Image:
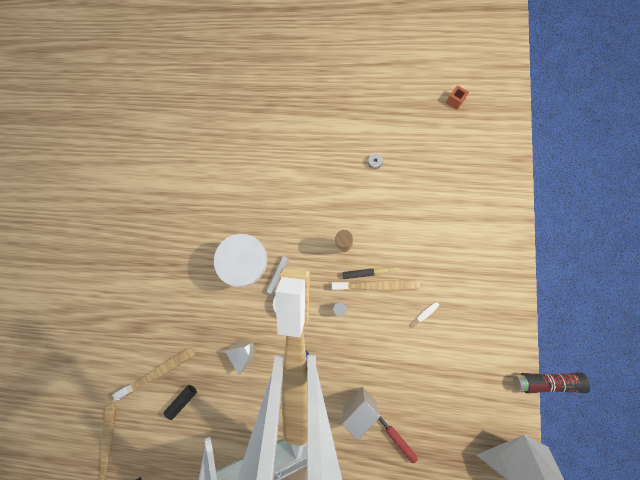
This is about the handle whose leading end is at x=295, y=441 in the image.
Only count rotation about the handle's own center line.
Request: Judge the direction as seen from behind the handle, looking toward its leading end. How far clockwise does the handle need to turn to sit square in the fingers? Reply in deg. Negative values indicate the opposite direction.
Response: -10
